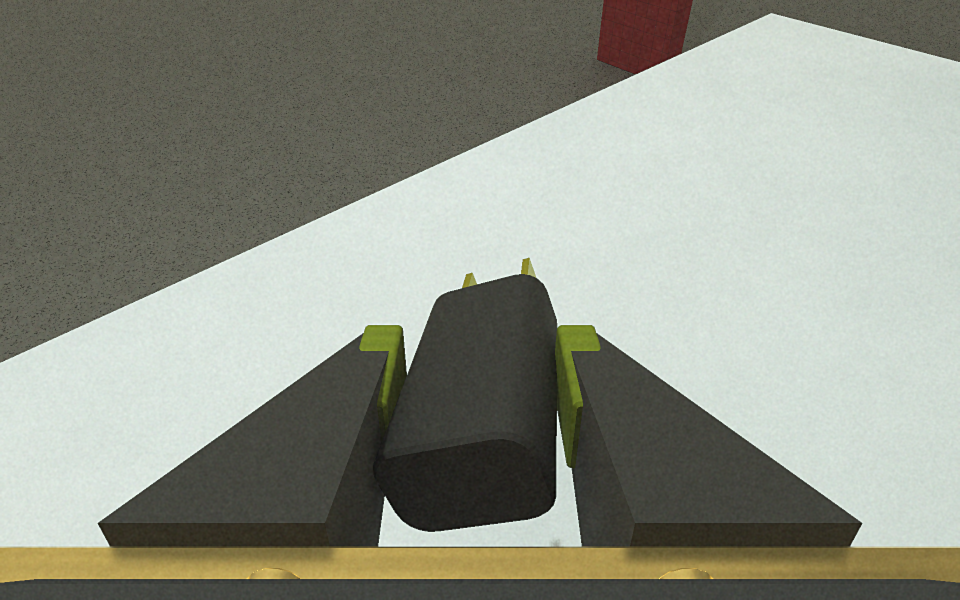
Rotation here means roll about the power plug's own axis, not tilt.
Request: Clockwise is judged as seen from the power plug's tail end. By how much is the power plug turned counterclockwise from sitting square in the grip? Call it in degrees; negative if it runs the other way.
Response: +19.7
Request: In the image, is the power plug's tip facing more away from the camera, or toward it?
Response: away
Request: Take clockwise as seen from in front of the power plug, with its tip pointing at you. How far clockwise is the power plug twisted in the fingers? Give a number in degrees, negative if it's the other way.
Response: +19.7
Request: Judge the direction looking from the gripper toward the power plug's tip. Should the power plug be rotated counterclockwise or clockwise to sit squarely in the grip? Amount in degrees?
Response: clockwise, 19.7°
